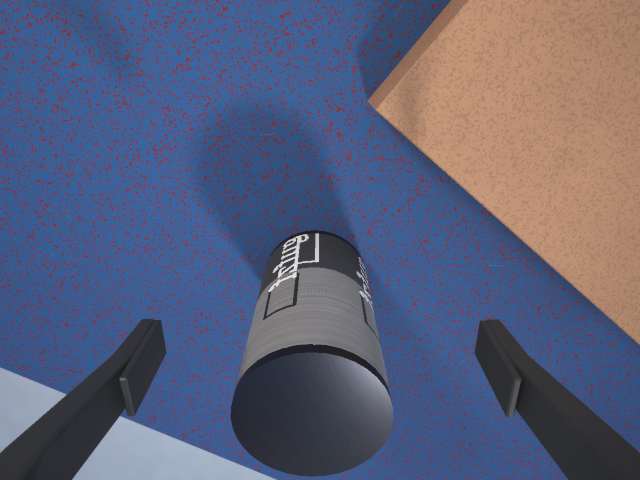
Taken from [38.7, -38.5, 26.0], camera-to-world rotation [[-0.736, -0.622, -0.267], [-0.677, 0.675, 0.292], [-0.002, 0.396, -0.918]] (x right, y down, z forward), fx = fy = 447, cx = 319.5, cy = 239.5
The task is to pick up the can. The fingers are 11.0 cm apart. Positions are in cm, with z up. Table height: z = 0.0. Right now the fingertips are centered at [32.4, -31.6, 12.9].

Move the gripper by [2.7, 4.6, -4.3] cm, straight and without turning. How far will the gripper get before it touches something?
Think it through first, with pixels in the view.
Path of the gripper's tip: [320, 336] to [208, 308]
Height above the table: 12.9 cm to 8.5 cm
After 5.2 cm, a finger hits the can at [363, 367].
Answer: About 5.2 cm

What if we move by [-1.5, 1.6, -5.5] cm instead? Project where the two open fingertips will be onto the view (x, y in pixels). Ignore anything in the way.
[208, 306] and [435, 307]

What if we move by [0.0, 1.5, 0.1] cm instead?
[139, 363] and [445, 363]
